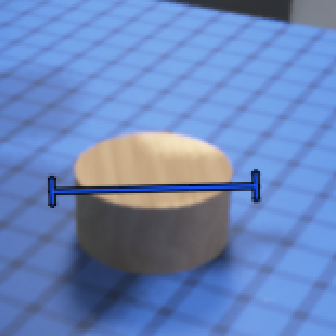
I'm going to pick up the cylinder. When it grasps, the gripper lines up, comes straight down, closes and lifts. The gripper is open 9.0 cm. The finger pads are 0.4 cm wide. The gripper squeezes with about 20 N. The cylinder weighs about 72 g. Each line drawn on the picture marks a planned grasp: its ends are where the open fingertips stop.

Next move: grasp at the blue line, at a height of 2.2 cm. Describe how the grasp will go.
It's held firmly, and lifts cleanly.
